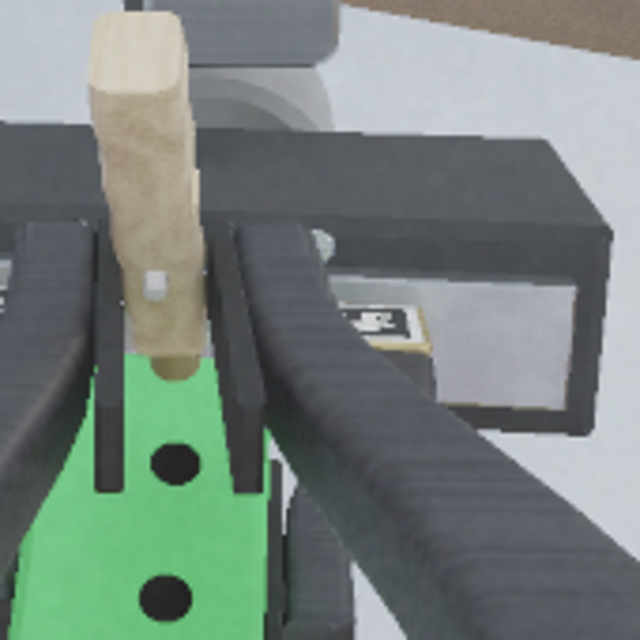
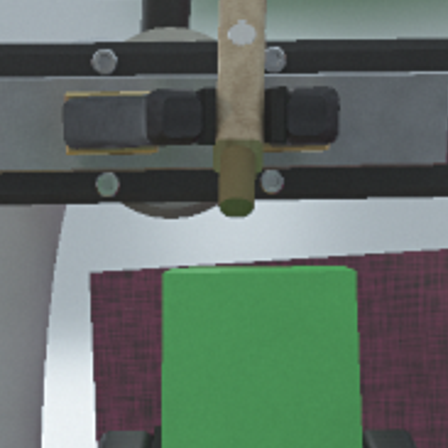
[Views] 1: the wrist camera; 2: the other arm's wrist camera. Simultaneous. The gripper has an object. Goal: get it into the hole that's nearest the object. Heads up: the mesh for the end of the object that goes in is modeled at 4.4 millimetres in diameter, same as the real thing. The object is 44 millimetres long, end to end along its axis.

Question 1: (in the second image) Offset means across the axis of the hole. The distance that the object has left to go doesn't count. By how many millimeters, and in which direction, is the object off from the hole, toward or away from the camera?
3 mm toward the camera
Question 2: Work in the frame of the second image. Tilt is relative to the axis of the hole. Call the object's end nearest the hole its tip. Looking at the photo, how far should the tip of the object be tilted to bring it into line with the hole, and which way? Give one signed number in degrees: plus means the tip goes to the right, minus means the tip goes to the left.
2.0°
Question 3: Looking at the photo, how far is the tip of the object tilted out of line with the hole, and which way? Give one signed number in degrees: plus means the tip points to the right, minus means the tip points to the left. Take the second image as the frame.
-2.0°
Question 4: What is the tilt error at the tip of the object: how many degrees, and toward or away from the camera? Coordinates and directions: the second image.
9.1° toward the camera
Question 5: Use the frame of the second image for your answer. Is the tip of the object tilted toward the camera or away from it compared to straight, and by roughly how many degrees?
Toward the camera, 9.1°
